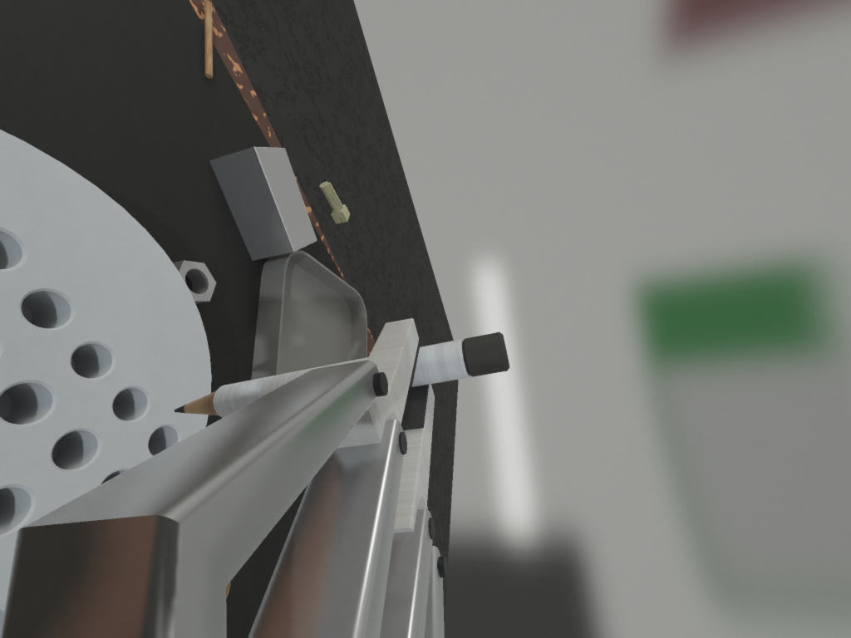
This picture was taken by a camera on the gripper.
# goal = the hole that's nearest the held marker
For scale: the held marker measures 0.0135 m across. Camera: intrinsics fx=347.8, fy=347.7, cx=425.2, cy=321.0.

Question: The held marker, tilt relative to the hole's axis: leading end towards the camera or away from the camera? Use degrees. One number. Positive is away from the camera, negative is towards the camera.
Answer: -1

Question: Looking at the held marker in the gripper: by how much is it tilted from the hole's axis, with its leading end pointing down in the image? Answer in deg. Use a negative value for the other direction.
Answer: 4

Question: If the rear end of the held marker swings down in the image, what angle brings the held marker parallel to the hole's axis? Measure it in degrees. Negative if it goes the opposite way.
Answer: 4

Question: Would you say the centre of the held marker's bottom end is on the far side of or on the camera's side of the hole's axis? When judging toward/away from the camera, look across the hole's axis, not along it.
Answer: Camera's side

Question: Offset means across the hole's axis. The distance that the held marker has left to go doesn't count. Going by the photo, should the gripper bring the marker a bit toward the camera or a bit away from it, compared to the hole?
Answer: A bit away from the camera, 3.3 mm.

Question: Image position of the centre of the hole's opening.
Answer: x=132, y=404

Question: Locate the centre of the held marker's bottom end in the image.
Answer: x=175, y=410

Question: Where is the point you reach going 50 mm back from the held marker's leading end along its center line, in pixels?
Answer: x=276, y=392

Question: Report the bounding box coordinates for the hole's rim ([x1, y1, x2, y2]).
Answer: [114, 387, 149, 420]

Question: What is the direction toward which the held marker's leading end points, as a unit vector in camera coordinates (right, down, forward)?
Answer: [-0.95, 0.20, 0.22]

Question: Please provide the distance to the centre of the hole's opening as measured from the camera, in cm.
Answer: 21.4 cm

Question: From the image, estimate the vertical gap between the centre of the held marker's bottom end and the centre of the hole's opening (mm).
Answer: 30.2 mm

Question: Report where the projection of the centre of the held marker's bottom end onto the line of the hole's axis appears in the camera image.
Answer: x=183, y=399
